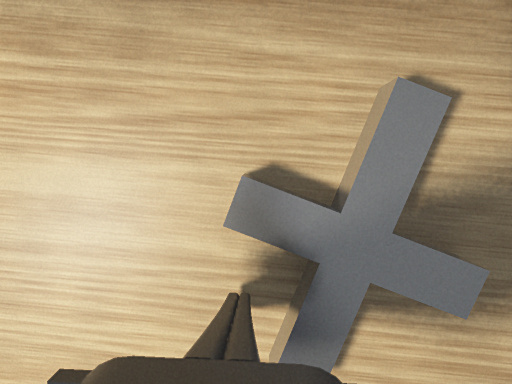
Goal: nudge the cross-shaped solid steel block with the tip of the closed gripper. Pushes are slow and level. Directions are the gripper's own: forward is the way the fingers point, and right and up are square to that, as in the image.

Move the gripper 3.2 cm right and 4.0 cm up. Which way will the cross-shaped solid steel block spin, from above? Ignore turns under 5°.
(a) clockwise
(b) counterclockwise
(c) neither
a
